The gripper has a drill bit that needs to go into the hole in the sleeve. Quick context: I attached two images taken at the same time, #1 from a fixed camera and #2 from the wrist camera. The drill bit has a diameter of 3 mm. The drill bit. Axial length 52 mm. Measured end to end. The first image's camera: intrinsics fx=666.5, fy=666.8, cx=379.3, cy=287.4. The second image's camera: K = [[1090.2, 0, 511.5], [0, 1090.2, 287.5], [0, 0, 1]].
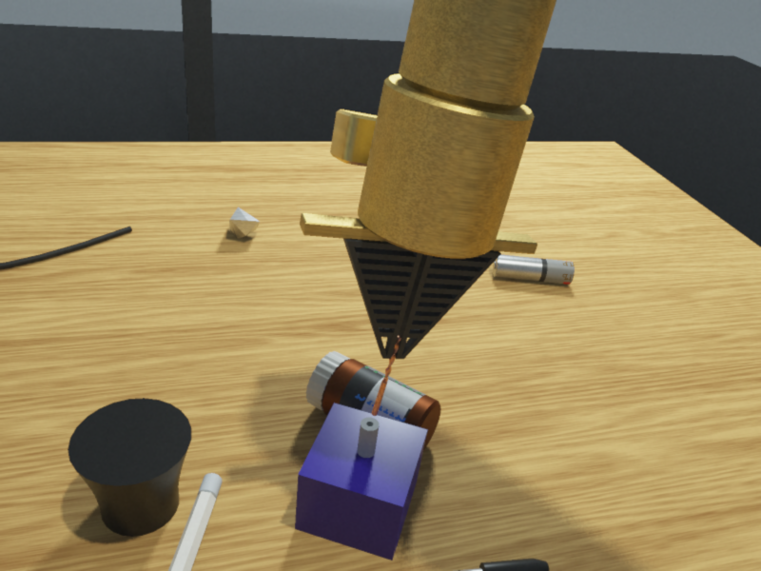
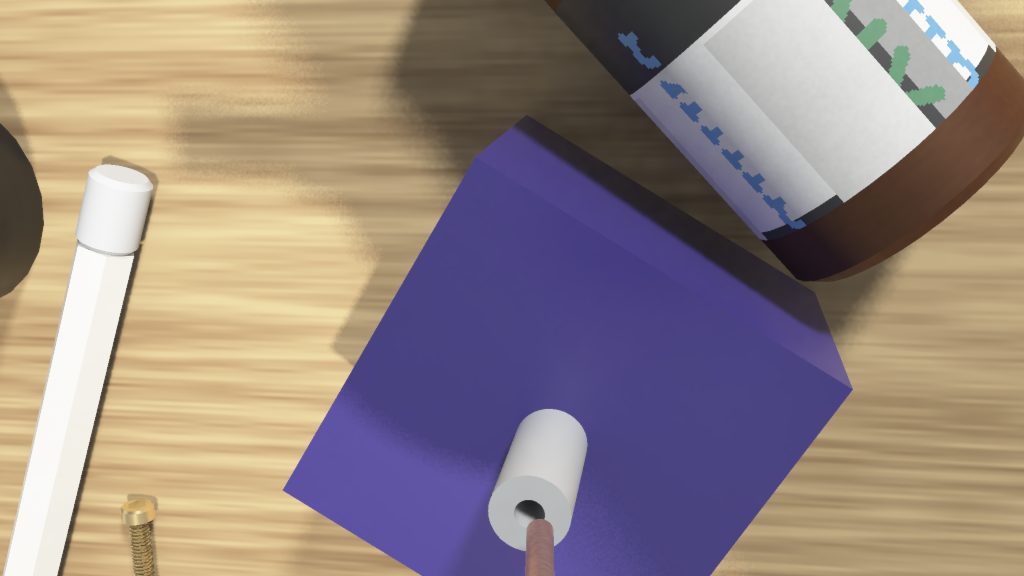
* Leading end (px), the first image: [374, 414]
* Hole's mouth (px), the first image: [369, 423]
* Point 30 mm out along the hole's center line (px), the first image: [375, 380]
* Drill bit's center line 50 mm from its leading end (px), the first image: [398, 339]
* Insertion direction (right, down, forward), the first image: [-0.11, 0.82, 0.55]
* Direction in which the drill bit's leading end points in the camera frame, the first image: [-0.23, 0.82, 0.53]
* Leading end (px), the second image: [540, 529]
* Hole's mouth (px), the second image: [529, 514]
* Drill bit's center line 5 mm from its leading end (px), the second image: [539, 553]
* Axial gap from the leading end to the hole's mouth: 6 mm
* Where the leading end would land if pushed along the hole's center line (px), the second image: [546, 506]
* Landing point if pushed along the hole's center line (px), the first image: [373, 422]
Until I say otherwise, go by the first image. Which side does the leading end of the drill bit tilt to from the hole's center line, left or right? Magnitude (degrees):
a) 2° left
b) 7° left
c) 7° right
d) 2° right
b
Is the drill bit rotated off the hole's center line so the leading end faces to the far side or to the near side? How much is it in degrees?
Near side, 2°
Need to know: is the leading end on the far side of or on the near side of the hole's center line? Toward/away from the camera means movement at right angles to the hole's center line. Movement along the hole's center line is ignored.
Far side
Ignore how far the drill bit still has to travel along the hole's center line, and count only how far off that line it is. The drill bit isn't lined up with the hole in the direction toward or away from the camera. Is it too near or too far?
Too far
